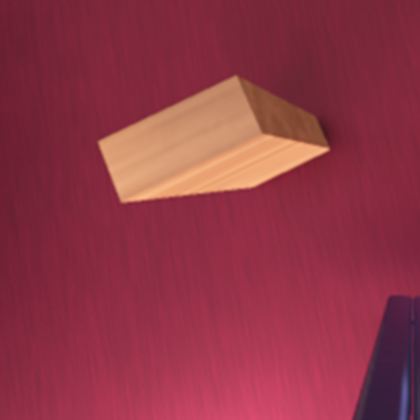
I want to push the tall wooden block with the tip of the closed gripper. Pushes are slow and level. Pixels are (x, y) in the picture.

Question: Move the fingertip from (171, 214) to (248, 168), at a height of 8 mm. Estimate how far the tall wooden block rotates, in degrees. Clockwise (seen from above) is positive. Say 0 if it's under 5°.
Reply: 0

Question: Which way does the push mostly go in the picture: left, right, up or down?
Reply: right
